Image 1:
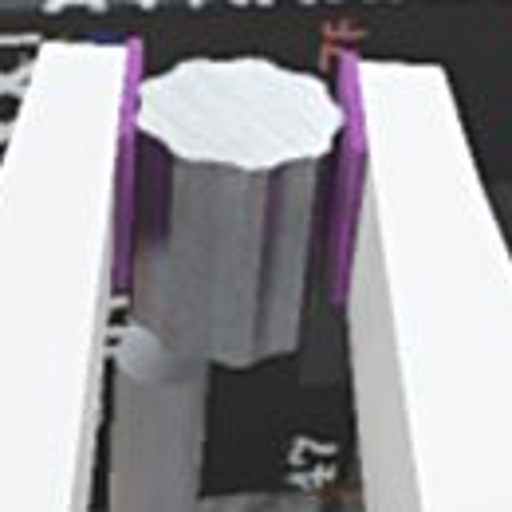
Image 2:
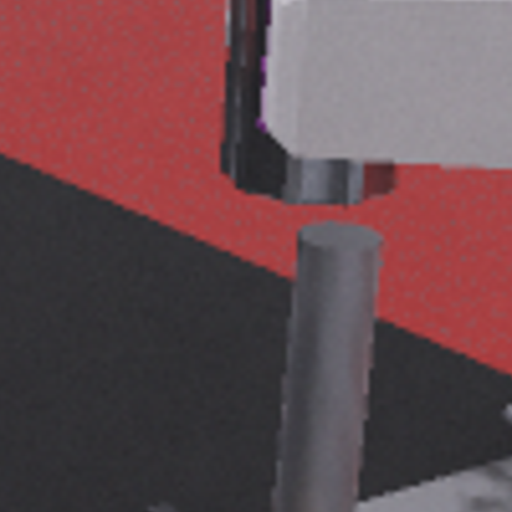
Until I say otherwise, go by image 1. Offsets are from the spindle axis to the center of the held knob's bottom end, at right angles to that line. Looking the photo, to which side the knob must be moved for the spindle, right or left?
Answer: Left
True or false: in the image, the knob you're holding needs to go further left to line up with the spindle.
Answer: True
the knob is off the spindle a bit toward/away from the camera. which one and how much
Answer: away, 3 mm
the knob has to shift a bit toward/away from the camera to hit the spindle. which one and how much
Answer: toward, 3 mm
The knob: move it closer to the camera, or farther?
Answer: Closer
